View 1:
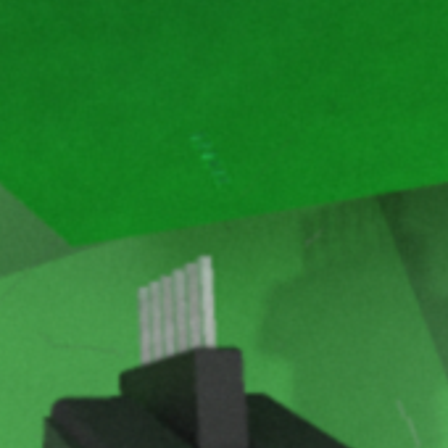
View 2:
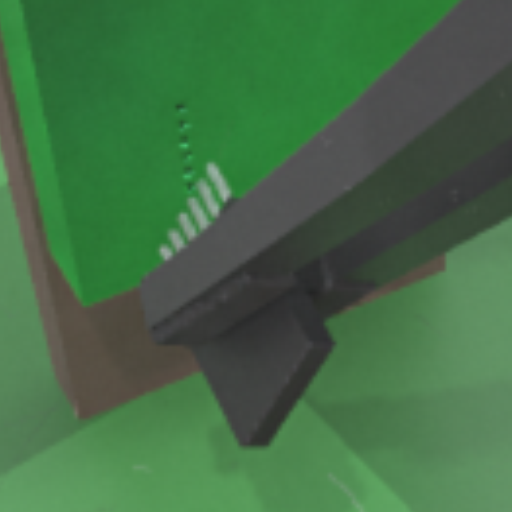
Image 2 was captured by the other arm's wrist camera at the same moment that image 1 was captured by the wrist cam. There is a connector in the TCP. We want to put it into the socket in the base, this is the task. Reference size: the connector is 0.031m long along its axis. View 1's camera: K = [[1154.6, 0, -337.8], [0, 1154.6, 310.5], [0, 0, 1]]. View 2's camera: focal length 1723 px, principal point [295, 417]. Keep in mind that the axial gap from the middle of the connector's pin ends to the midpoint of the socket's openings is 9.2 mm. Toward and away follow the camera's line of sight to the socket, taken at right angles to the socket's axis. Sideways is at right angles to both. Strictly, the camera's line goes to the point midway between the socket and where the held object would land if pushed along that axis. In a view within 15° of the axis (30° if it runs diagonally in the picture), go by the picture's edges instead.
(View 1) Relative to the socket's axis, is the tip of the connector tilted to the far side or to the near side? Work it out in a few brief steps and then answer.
If it were straight, the connector would be seen about 77° from end-on
It's seen about 79° from end-on
Its tail end leans 79 - 77 = 2° to the far side, so its tip points to the near side
Final answer: Near side

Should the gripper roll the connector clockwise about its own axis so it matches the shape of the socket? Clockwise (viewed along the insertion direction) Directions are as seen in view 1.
No

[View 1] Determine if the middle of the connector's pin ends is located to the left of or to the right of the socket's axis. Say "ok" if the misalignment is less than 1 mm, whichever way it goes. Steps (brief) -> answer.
Tip at [171, 273], socket at [210, 159]
Gap along the axis ≈ 9.2 mm
Pushed straight in, it lands at [157, 170]
Its miss has a component of 54.4 px left
Scale that way ≈ 13.09 px/mm
Offset = 54.4 / 13.09 = 4.2 mm
Final answer: Left
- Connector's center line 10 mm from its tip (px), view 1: [176, 393]
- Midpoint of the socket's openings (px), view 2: [186, 148]
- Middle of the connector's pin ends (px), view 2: [186, 208]
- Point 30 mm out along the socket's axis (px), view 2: [301, 310]
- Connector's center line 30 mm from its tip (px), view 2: [285, 393]
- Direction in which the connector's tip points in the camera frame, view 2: [-0.38, -0.73, 0.57]
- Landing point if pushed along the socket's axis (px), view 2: [154, 161]
